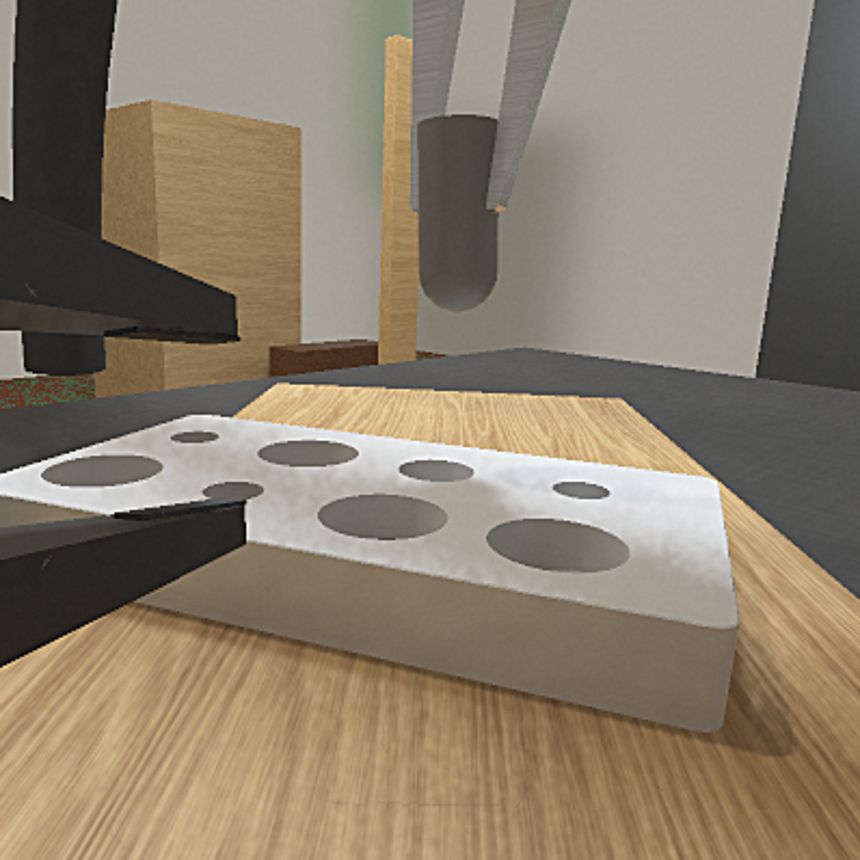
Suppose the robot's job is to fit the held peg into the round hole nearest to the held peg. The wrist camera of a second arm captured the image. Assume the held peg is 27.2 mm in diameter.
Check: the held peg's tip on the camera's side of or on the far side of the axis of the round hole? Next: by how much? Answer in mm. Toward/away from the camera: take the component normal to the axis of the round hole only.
Can't tell exactly from this view: somewhere between 4.0 mm to the far side and 16.0 mm to the far side. I'd look again from closer, or from another side.

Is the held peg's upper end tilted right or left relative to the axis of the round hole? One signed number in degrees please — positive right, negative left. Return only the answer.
-3

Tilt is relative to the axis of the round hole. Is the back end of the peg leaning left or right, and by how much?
Left, 3°
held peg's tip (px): (457, 311)
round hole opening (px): (436, 470)
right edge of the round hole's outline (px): (474, 472)
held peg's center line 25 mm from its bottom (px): (458, 236)
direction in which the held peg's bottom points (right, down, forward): [0.01, 0.98, 0.21]
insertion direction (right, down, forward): [-0.04, 0.97, 0.25]
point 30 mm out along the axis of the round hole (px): (440, 387)
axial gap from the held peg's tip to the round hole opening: 55.9 mm
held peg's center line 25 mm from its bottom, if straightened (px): (461, 236)
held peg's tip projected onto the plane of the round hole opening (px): (449, 465)
